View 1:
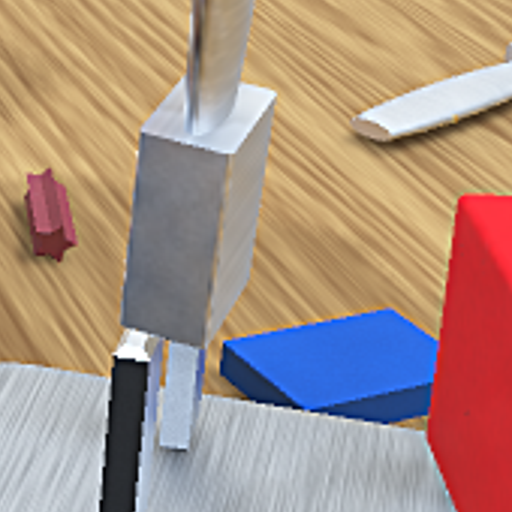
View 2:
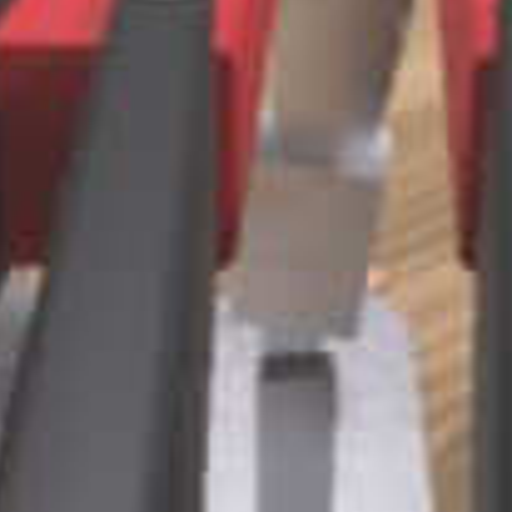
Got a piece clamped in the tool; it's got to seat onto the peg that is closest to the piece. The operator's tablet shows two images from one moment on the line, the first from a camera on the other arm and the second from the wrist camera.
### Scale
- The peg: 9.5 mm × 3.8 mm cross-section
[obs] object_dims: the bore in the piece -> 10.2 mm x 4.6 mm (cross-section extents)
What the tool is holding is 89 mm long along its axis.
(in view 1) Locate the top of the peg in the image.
(140, 329)
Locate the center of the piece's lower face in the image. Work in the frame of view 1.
(185, 302)
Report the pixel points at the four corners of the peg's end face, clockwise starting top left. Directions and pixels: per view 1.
(138, 313), (156, 315), (143, 347), (125, 344)
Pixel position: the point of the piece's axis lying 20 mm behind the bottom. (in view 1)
(207, 132)
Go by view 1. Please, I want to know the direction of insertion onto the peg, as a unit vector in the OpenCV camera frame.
[-0.08, 0.92, 0.38]
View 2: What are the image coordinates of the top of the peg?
(297, 359)
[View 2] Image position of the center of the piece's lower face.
(297, 304)
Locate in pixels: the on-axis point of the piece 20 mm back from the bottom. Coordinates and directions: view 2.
(320, 161)
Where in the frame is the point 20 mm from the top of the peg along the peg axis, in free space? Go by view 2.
(299, 220)
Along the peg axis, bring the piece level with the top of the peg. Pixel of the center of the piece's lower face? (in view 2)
(296, 330)
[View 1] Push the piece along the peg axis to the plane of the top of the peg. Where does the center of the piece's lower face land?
(181, 336)
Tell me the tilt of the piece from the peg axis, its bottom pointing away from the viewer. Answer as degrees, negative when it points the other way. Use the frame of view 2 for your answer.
-2
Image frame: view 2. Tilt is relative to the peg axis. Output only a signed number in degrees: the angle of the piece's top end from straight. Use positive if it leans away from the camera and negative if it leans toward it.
2
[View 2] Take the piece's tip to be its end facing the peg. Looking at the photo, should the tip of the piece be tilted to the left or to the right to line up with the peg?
To the right.
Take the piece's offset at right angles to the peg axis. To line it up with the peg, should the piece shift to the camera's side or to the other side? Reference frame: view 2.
the camera's side
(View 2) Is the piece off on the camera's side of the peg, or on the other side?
the other side
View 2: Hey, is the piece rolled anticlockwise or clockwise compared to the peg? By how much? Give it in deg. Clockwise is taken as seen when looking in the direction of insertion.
9° clockwise
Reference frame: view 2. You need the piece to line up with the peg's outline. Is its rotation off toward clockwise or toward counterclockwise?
It's off toward clockwise.
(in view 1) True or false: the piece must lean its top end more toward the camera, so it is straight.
False
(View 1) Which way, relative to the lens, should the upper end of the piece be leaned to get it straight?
Away from the lens
